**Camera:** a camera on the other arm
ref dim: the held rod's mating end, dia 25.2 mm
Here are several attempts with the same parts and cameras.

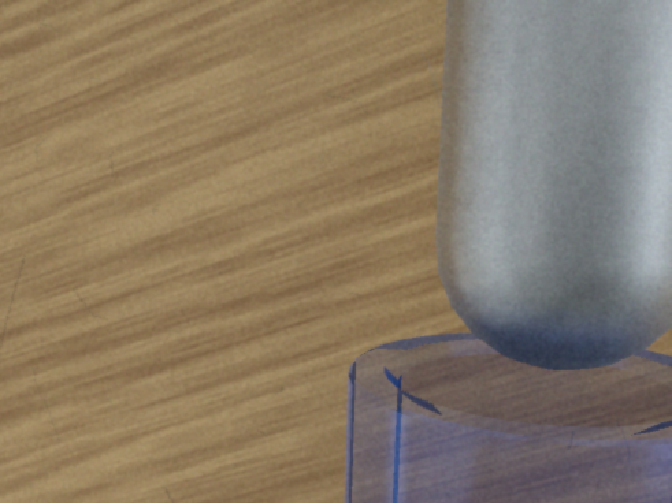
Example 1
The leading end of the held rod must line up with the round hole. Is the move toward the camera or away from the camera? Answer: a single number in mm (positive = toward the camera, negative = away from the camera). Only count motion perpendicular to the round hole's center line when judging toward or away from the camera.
-4.7
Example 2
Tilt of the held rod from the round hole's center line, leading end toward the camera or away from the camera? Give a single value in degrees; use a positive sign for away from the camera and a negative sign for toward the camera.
0
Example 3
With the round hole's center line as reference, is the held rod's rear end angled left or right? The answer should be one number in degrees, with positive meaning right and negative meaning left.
0
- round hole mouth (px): (537, 375)
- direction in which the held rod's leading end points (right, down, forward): [0.00, 0.97, 0.23]

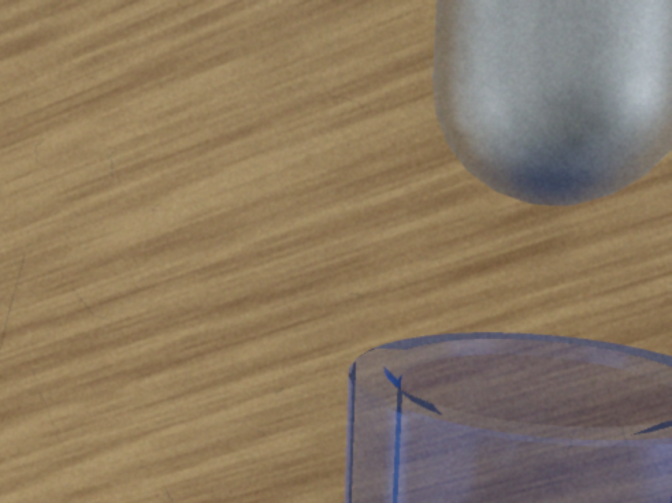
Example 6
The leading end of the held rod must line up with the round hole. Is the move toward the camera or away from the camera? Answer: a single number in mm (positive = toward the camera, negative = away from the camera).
0.0
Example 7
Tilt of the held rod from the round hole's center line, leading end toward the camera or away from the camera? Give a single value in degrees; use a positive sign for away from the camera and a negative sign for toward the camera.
0
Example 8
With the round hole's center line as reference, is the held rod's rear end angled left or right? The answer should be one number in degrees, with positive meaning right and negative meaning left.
0
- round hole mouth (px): (537, 375)
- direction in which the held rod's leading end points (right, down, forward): [0.00, 0.97, 0.23]

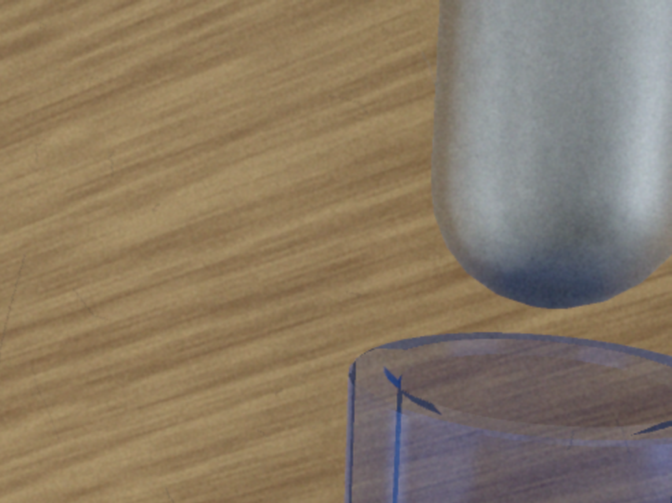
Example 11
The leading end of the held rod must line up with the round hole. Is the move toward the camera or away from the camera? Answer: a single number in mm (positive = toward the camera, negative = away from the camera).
-2.0
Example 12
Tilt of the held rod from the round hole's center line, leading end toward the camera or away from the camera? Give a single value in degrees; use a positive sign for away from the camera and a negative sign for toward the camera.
0
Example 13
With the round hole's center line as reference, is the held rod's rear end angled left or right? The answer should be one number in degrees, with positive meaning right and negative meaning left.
0
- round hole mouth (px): (537, 375)
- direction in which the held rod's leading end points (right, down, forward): [0.00, 0.97, 0.23]

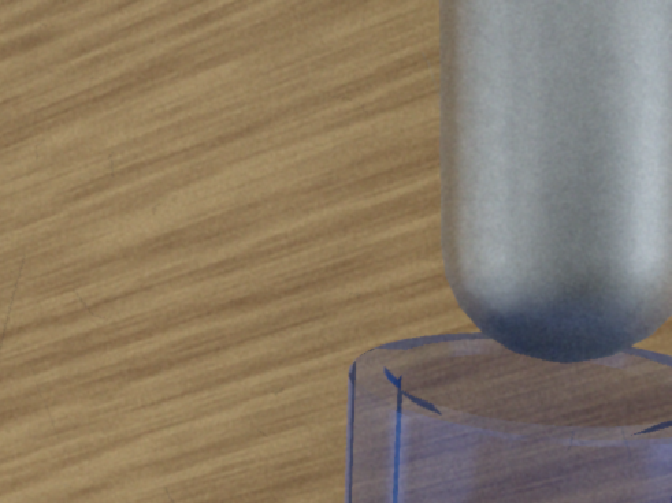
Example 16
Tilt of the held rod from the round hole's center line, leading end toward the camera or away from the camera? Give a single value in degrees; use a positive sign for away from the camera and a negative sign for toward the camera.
0
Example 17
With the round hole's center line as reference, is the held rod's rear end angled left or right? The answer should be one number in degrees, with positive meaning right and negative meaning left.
-3
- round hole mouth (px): (537, 375)
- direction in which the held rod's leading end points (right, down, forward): [0.05, 0.98, 0.21]

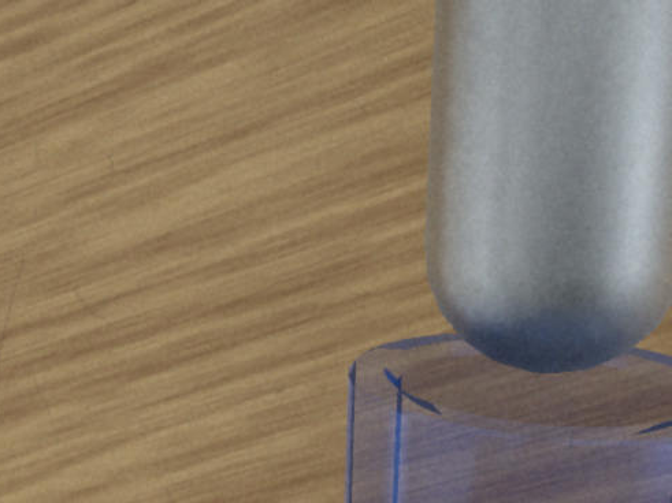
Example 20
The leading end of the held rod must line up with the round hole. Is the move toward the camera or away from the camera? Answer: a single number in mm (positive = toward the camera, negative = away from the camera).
-2.0
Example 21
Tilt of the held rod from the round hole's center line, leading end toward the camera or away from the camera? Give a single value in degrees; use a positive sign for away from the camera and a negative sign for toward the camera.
0
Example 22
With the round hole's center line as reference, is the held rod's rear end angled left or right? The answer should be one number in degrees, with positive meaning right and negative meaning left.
0
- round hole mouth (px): (537, 375)
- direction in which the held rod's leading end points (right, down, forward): [0.00, 0.97, 0.23]

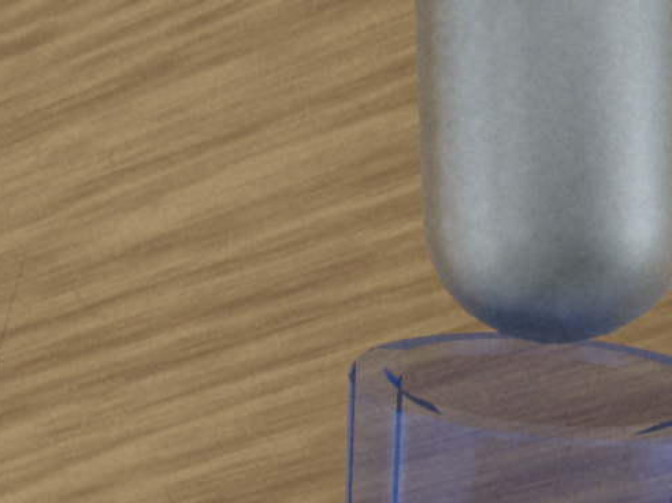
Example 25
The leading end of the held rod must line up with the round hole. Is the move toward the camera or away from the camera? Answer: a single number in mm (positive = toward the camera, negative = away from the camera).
-6.0
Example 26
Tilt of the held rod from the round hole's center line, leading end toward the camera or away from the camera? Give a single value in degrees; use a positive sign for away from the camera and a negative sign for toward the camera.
-1
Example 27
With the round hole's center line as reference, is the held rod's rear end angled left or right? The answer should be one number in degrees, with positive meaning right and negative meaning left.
-5
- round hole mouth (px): (537, 375)
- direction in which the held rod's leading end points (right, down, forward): [0.07, 0.98, 0.19]
